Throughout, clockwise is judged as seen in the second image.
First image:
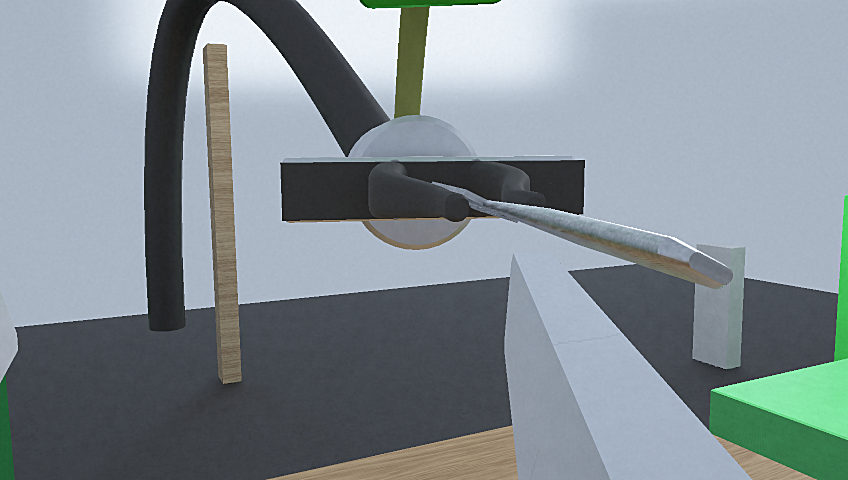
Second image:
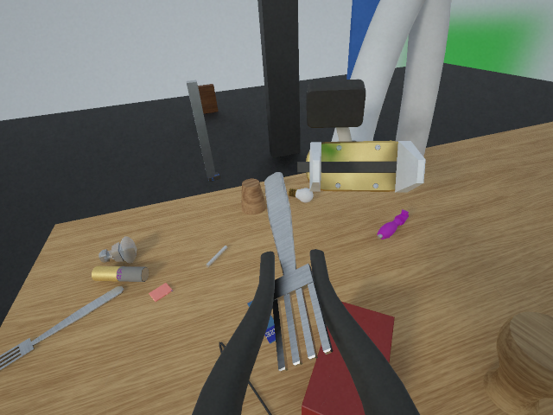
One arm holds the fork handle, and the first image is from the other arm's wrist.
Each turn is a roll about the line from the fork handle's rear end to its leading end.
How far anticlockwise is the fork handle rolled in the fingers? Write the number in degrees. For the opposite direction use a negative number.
+27
